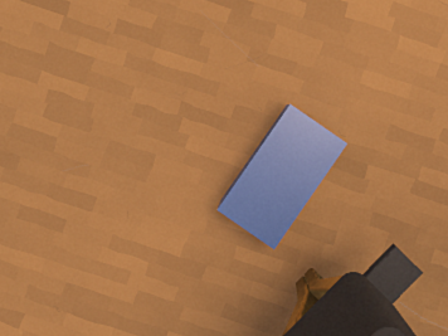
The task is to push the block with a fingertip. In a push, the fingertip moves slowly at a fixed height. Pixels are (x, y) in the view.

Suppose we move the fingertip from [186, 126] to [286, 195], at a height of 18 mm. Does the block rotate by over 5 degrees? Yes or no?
Yes

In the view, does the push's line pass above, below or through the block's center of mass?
Below it

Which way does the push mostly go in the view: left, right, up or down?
right
